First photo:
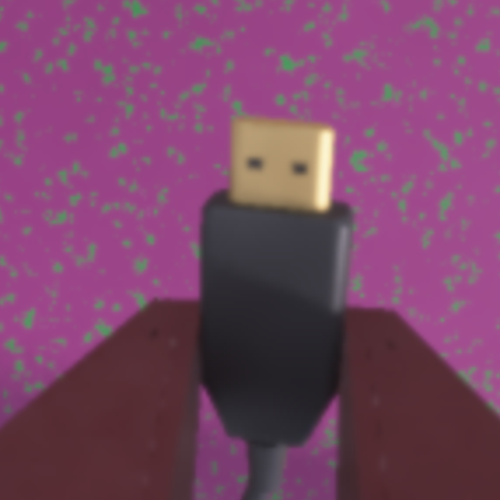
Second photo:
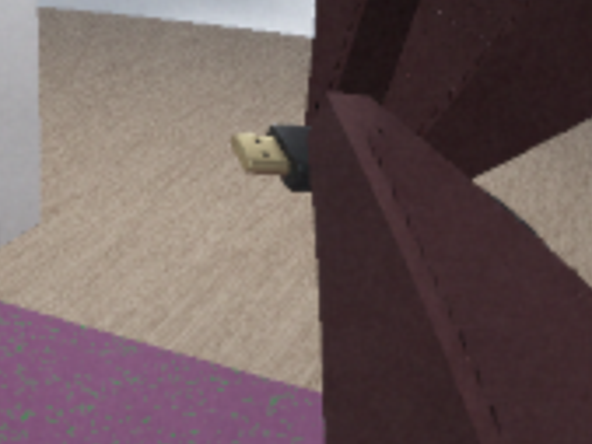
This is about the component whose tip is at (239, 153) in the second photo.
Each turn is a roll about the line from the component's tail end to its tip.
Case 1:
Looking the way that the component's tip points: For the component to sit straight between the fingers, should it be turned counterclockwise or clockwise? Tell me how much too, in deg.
clockwise, 10°

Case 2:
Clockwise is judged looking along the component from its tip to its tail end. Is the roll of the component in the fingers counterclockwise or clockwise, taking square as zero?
clockwise

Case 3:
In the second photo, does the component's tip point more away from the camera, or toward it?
toward

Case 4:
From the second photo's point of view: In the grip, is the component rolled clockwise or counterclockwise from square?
clockwise
